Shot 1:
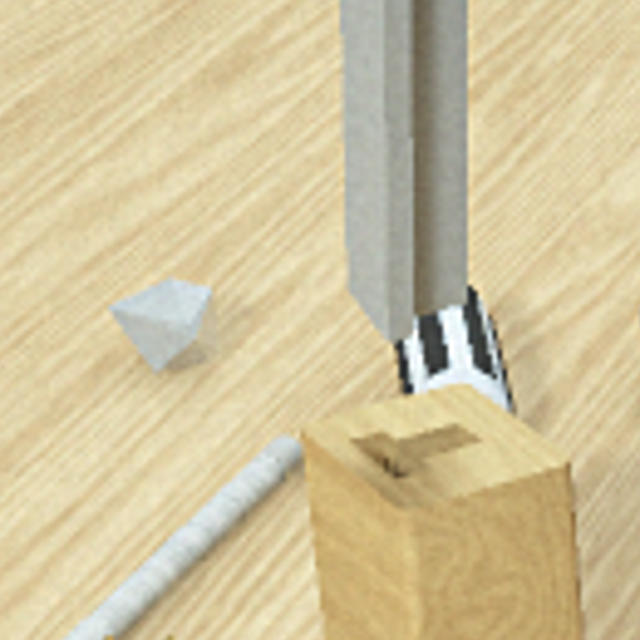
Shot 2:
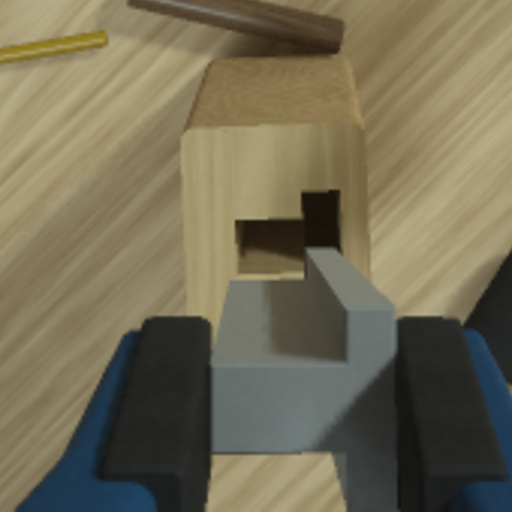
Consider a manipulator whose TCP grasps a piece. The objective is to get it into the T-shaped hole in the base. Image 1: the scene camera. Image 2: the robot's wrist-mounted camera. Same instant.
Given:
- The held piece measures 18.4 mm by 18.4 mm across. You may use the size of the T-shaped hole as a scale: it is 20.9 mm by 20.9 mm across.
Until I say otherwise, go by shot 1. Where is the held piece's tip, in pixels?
(412, 305)
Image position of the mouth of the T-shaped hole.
(422, 445)
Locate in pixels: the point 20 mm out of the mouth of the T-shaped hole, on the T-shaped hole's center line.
(413, 352)
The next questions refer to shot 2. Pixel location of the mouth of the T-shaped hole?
(289, 245)
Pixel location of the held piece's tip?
(282, 303)
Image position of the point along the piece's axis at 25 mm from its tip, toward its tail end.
(285, 319)
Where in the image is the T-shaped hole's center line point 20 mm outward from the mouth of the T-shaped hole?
(288, 282)
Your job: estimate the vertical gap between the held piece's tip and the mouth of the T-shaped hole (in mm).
30 mm
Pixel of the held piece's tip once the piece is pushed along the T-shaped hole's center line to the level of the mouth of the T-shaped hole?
(284, 247)
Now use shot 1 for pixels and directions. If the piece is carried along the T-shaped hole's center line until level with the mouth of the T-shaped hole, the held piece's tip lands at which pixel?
(426, 443)
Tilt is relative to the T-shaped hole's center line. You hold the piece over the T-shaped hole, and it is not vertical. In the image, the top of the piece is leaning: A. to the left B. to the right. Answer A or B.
B
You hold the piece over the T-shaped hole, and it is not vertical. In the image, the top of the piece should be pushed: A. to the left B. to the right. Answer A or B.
A
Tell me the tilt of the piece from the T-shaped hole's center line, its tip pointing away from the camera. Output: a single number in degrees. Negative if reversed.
15
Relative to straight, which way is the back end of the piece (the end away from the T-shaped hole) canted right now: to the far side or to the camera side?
Camera side
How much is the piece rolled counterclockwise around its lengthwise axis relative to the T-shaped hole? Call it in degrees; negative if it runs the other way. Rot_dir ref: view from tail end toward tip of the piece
-2
